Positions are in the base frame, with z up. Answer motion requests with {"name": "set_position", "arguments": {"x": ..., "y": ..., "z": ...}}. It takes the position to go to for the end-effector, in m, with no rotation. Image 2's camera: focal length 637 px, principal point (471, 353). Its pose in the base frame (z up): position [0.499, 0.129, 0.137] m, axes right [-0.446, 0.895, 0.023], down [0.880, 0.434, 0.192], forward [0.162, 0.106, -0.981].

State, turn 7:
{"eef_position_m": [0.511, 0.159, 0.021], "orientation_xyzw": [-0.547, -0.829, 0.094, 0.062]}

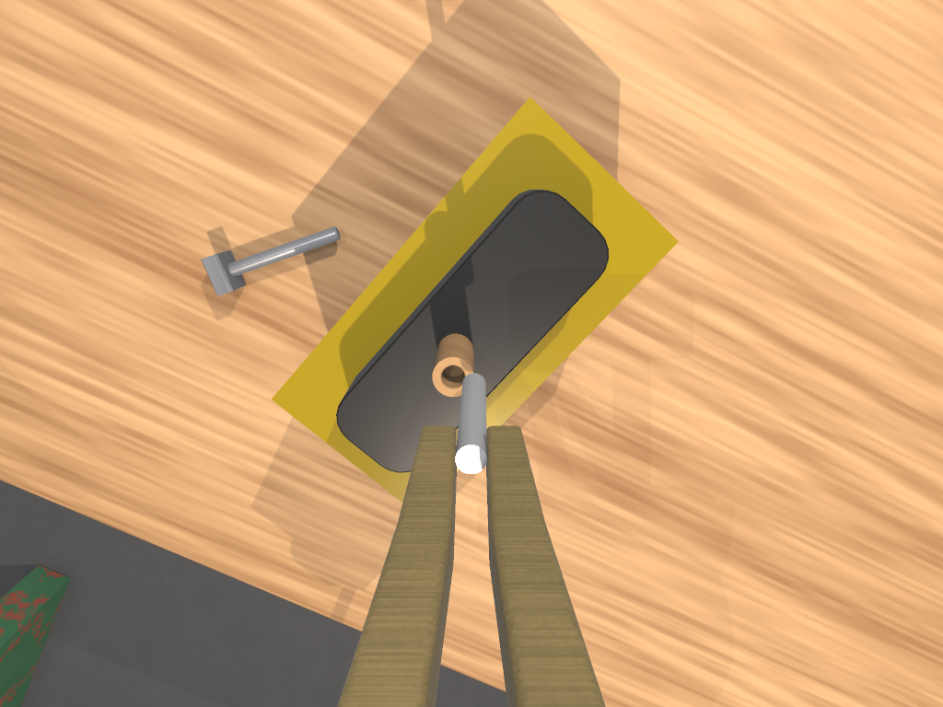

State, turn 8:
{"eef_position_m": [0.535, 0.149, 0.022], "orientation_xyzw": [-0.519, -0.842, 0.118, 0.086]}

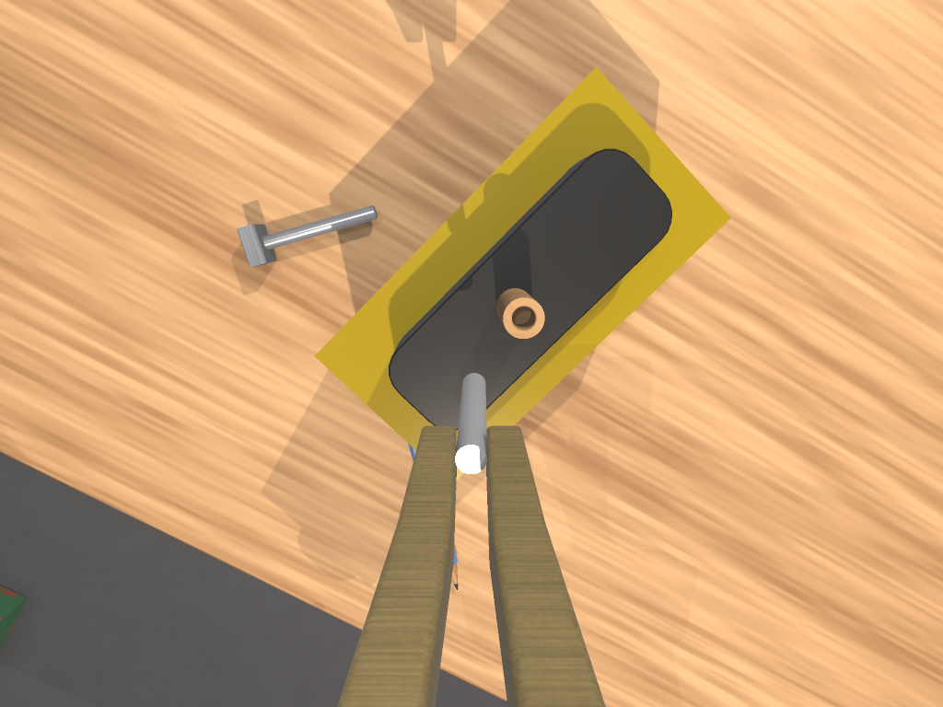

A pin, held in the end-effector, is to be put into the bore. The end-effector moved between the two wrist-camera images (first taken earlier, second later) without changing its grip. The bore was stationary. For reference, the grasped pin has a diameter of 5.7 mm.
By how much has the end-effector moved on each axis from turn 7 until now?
[0.024, -0.010, 0.001]
